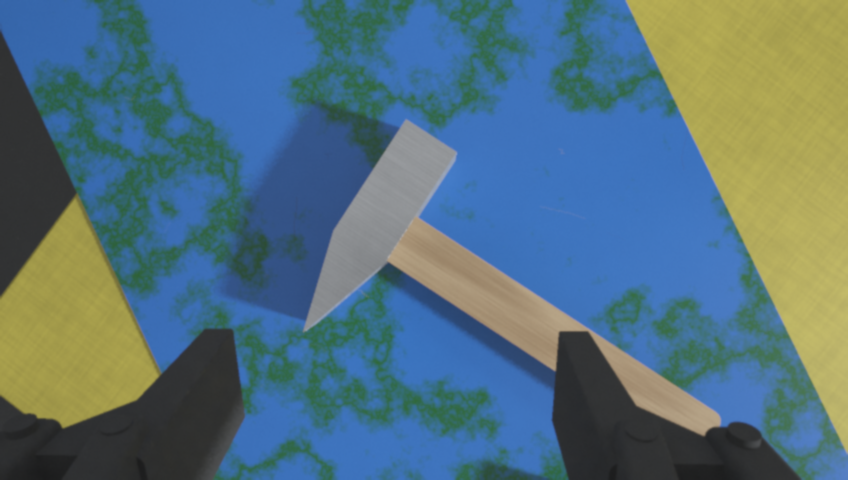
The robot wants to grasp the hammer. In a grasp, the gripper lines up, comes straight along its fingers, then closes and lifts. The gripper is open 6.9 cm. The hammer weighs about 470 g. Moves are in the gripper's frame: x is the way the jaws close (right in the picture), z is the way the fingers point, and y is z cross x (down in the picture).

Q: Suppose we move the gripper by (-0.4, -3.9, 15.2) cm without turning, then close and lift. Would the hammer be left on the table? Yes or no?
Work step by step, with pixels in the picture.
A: Open fingertips: (334, 109) and (488, 108)
Their height above the table: 1.9 cm
Way in: clear.
The fingers overlap it by 1.2 cm from their tips.
They meet a corner or a slope.
That's too steep for friction to hold.
Answer: Yes

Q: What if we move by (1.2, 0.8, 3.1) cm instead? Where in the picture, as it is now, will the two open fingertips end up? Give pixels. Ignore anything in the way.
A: (322, 336) and (574, 338)

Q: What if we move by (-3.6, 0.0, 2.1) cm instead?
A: (127, 326) and (396, 328)
